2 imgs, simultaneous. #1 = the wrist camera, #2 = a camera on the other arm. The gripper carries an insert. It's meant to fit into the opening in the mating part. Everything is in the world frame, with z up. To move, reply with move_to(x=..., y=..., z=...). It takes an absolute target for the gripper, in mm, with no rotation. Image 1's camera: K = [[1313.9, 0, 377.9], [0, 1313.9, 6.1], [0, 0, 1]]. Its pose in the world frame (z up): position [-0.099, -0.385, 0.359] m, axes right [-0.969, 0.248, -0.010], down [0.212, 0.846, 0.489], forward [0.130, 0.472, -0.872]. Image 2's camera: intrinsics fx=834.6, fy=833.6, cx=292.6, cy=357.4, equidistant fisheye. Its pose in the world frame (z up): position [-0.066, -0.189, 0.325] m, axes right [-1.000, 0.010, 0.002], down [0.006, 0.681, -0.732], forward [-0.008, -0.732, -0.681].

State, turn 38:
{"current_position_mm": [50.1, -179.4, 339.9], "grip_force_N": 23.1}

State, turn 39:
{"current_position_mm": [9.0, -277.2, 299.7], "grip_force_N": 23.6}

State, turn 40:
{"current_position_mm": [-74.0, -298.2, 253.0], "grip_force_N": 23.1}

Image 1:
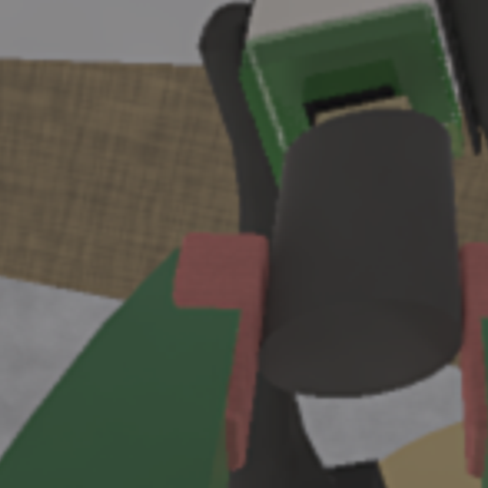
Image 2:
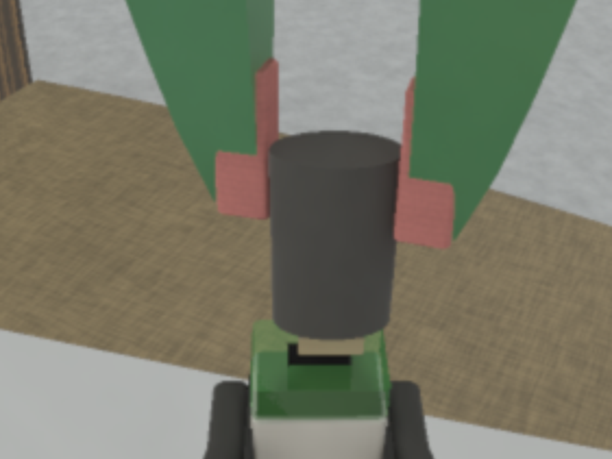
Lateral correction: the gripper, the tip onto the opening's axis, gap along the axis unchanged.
move_to(x=-72.1, y=-298.5, z=253.0)
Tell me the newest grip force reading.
23.1 N
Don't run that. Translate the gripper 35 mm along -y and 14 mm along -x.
move_to(x=-88.0, y=-333.2, z=253.0)
